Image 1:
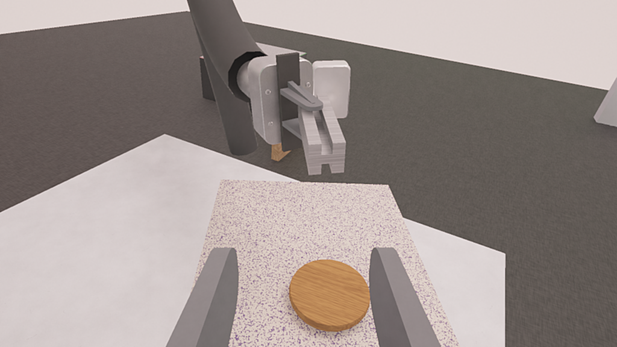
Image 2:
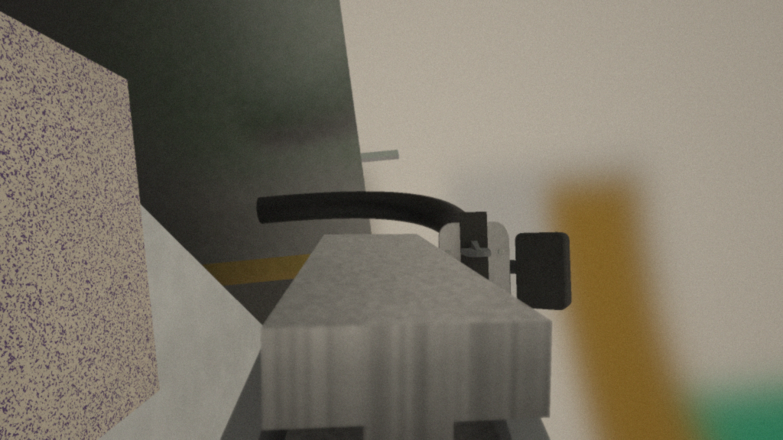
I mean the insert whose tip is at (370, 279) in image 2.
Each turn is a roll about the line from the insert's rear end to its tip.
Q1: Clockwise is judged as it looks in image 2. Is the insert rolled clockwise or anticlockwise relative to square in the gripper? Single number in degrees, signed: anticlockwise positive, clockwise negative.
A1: 0
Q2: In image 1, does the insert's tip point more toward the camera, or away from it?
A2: toward
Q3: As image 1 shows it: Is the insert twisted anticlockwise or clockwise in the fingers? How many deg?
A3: 0°
